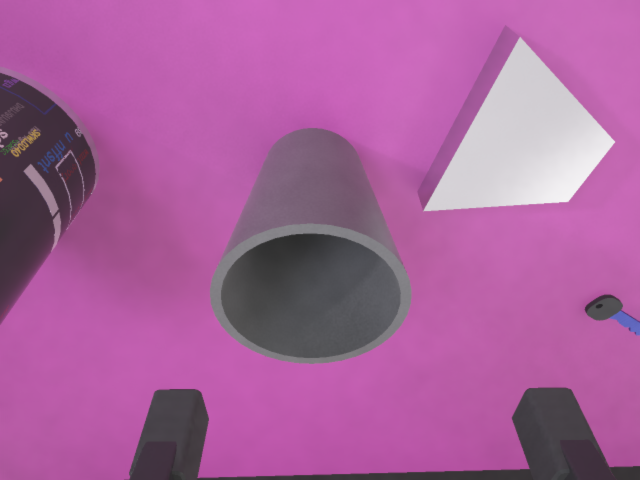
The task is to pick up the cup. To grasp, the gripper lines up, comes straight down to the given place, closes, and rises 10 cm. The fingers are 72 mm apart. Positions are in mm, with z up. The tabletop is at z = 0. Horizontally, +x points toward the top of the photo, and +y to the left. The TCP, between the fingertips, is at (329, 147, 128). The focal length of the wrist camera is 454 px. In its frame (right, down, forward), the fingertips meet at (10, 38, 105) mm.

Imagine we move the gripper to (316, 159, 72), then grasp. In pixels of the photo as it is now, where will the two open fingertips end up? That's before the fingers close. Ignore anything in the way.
(209, 278) and (418, 277)

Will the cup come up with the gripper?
Yes
